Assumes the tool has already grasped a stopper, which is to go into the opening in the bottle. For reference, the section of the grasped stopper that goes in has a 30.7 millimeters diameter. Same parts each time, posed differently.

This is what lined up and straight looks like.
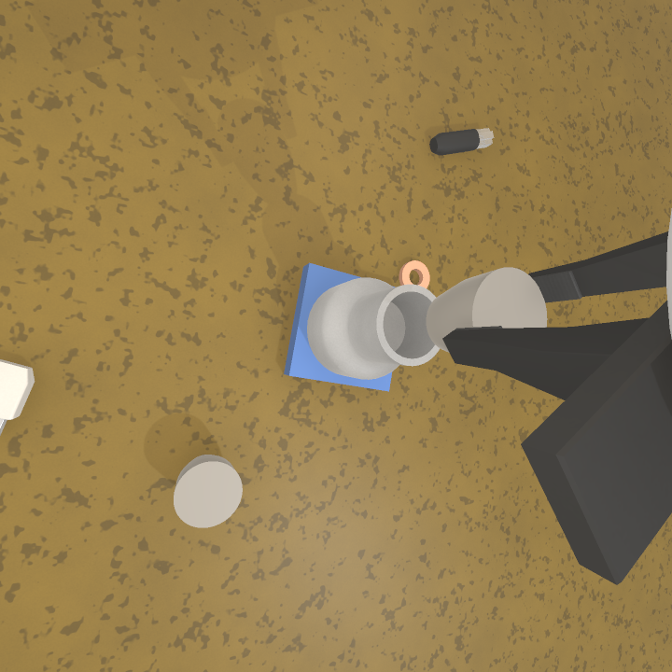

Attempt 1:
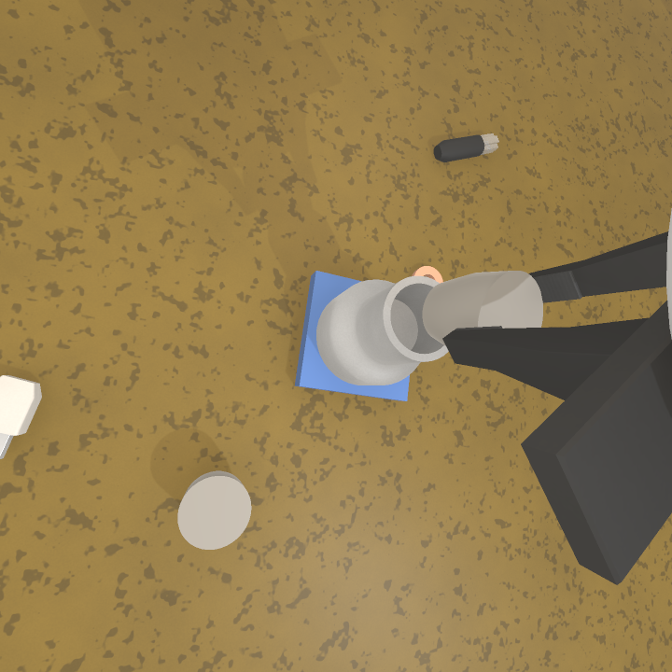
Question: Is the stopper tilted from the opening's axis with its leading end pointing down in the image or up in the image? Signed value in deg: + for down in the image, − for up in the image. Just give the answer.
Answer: -19
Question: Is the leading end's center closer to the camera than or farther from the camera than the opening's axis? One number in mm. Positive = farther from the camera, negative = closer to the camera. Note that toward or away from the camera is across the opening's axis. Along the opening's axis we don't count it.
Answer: 0.1
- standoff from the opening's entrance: 16.2 mm

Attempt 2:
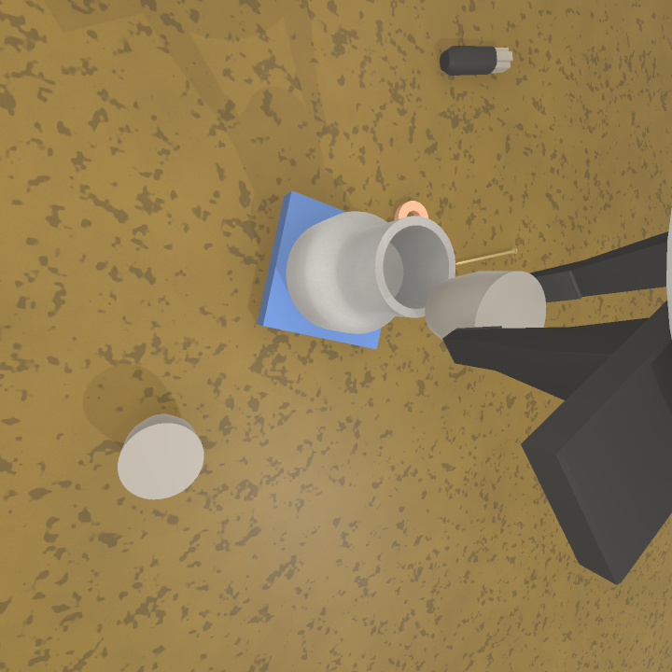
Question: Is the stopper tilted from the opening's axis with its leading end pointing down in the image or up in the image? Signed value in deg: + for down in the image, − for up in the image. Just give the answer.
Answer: -7
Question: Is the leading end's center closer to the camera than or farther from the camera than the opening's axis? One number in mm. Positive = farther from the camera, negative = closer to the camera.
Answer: 14.0
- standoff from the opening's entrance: 1.5 mm

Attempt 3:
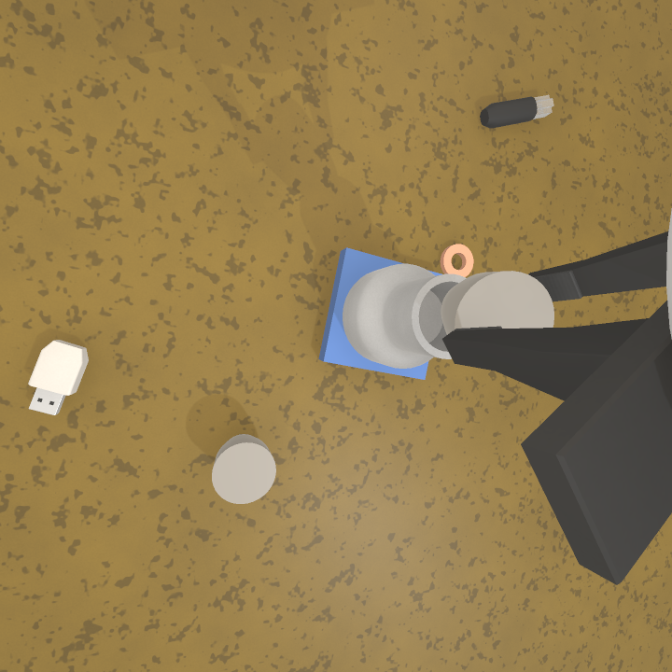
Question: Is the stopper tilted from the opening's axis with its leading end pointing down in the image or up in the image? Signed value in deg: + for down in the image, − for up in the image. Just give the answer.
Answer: -8
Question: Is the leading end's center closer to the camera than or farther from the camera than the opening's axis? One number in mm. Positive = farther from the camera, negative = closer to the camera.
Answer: -1.6
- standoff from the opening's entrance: 16.0 mm

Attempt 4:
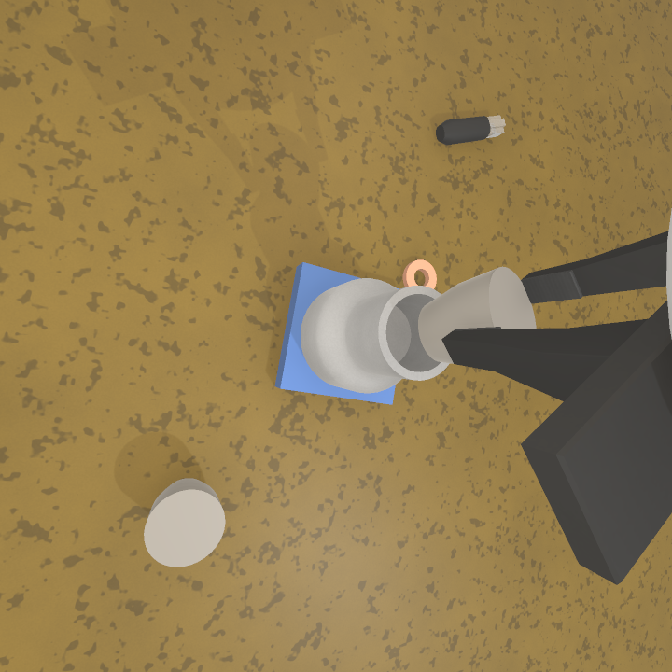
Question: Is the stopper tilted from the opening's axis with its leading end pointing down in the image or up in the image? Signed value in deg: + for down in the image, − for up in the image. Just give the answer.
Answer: 8
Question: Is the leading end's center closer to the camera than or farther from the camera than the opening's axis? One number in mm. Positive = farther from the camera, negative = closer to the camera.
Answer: 3.4
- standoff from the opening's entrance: 6.0 mm

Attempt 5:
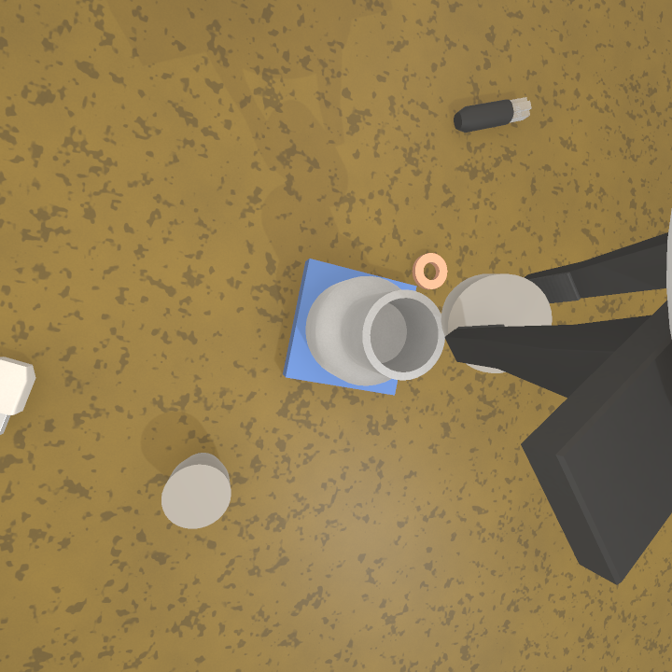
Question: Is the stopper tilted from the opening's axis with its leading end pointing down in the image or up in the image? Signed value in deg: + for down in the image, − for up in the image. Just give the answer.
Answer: -11
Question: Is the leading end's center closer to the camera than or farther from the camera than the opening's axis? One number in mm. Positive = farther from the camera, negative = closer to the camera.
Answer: 22.6
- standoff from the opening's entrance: 12.9 mm

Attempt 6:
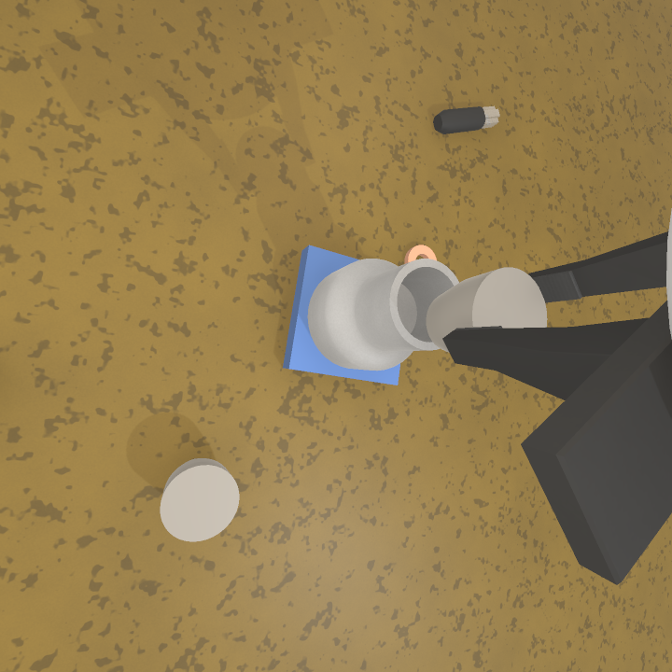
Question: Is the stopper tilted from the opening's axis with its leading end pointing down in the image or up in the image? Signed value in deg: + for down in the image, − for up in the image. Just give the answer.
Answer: -1
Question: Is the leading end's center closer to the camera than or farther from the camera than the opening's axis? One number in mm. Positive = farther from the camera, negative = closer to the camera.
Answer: 3.4
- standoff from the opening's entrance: 7.0 mm

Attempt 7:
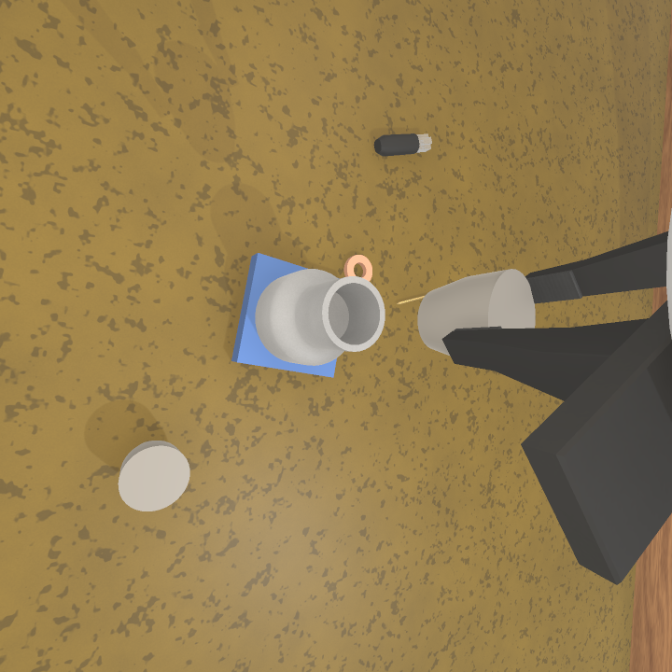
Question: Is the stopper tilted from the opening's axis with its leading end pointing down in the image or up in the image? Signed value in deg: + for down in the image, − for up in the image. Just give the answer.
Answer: -2
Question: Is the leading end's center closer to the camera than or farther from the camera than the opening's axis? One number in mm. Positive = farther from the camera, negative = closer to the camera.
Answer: 3.1
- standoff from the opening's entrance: 51.7 mm
